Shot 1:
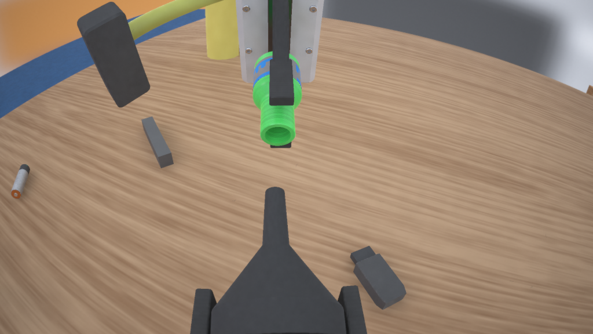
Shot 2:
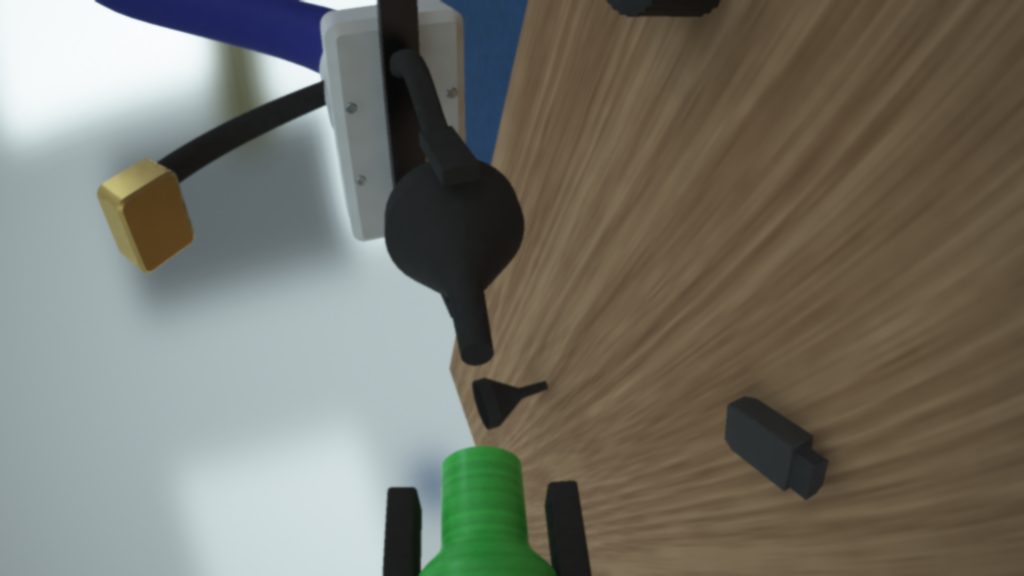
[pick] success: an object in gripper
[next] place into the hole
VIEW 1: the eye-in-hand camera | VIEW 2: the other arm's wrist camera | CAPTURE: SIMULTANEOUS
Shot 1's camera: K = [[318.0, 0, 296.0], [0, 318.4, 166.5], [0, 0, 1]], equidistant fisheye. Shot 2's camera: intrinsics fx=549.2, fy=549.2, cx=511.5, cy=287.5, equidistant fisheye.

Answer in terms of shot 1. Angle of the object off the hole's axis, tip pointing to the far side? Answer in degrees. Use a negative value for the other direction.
7

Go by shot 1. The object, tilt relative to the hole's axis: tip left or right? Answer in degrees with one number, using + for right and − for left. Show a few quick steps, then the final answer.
Tip at [274, 192]
50 mm back along its center line: [277, 313]
If it were straight, that would be at [278, 316]
The difference has a component of 0.2 px left
At about 2.92 px/mm, that's 0.2 / 2.92 = 0.1 mm
Its rear end leans asin(0.1 / 50) = 0° that way
So: 0

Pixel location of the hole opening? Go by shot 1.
[277, 135]

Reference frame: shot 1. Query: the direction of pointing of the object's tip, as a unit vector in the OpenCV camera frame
[-0.05, -0.76, 0.64]

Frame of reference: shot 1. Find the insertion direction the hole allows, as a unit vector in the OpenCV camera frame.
[-0.05, -0.83, 0.55]

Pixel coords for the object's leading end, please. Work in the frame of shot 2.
[477, 354]

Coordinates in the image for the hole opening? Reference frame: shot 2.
[481, 466]

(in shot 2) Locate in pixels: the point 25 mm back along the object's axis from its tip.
[464, 287]

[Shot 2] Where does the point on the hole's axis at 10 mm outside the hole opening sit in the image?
[479, 427]

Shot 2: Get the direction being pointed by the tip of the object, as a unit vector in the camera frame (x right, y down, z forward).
[0.18, 0.64, -0.75]

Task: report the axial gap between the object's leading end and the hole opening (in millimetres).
30.3

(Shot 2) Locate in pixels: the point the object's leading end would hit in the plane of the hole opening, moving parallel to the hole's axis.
[481, 462]

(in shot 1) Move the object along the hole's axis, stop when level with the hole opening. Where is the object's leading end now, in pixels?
[274, 135]
